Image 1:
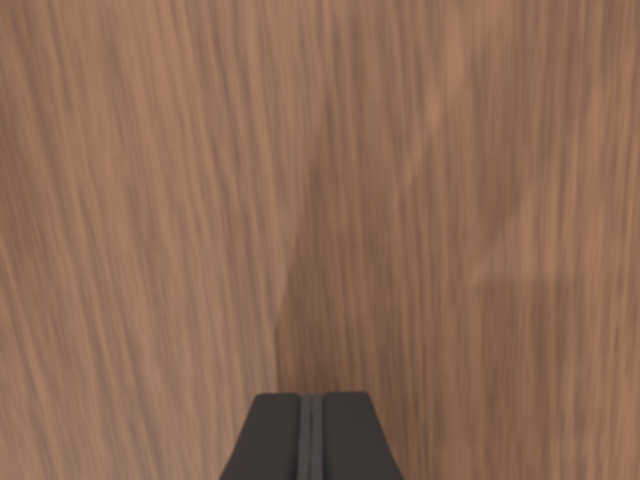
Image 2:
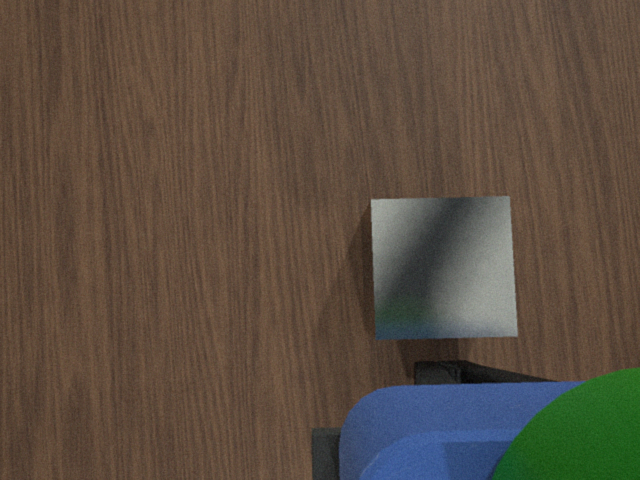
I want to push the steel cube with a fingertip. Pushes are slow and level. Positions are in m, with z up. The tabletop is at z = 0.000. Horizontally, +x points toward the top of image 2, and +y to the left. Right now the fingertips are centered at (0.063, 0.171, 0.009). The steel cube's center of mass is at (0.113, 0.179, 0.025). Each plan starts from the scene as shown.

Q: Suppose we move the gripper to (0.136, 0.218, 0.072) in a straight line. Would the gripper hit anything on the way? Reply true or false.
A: true

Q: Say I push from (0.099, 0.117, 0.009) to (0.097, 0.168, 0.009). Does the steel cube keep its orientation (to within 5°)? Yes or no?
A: No

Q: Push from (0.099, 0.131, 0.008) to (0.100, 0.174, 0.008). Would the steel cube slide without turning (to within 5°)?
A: No.

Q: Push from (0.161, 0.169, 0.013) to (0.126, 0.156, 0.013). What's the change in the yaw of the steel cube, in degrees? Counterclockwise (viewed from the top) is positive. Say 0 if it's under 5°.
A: -18

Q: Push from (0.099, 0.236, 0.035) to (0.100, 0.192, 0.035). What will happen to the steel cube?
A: It slides, and turns counterclockwise by about 5° (seen from above).

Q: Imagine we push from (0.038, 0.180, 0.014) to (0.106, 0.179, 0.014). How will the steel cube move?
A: It slides along with almost no turn.

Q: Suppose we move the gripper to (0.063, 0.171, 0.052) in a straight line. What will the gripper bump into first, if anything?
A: Nothing

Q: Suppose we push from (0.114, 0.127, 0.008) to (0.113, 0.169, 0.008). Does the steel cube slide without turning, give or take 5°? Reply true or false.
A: true

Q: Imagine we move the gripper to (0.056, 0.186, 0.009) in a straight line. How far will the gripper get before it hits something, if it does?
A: All the way

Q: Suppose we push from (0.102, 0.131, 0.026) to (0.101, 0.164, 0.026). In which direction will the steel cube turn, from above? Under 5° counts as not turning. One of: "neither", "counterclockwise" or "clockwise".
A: clockwise

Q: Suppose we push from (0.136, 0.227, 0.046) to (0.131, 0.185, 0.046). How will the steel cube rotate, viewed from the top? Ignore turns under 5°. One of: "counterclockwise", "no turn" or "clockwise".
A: clockwise

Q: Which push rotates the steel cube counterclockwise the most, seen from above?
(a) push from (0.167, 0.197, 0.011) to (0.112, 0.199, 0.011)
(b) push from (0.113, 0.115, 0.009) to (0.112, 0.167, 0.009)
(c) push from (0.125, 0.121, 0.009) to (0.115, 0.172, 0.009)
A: (a)
